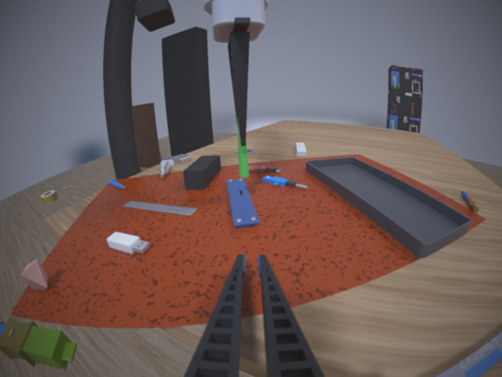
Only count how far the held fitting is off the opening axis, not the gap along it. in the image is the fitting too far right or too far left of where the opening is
too far right

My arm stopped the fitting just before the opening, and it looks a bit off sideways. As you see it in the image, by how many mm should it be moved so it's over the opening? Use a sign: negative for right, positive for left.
+4.8 mm

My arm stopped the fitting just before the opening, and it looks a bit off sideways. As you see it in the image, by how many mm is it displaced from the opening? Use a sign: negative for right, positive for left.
-4.8 mm
